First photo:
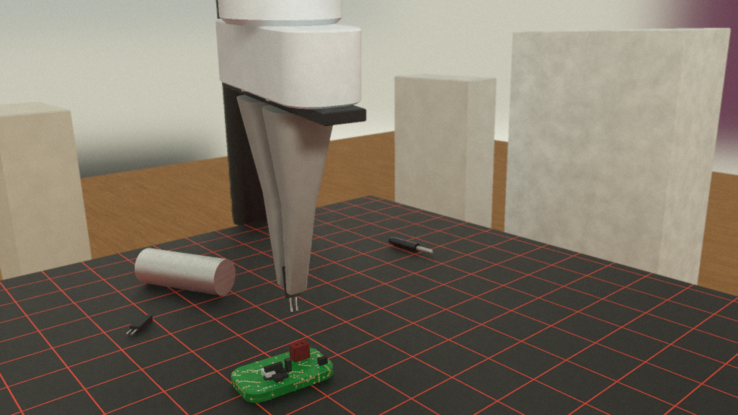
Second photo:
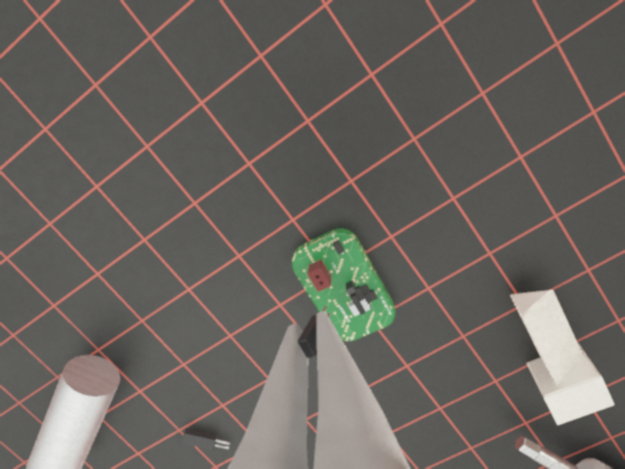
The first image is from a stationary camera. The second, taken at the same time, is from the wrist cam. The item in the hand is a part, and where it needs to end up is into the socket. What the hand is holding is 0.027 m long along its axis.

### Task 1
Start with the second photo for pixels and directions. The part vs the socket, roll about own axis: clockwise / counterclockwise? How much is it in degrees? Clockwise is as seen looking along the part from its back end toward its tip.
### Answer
1.7 degrees clockwise
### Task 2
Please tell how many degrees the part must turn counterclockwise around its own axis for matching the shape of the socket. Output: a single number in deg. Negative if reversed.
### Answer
+1.7
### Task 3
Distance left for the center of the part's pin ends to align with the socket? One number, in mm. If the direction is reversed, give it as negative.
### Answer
+5
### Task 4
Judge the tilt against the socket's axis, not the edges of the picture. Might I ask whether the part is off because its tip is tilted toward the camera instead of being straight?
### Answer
Yes
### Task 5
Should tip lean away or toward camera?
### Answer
away
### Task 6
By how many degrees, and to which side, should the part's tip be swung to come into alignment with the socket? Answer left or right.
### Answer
14.9 degrees, left
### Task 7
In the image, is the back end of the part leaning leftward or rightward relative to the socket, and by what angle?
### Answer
Leftward, 14.9°
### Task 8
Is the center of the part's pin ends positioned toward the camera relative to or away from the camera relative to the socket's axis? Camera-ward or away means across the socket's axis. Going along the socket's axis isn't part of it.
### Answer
Away
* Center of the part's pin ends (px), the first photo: (294, 310)
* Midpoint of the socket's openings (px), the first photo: (299, 343)
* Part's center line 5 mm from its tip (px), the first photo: (293, 302)
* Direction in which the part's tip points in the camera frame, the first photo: [0.10, 0.99, 0.01]
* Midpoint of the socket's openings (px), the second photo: (319, 280)
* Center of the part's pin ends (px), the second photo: (327, 310)
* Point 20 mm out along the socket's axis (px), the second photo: (316, 301)
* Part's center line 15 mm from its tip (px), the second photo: (316, 331)
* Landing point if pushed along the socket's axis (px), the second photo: (329, 283)
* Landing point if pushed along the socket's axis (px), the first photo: (296, 347)
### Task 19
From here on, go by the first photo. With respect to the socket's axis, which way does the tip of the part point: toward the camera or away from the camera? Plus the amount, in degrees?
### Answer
15.5 degrees toward
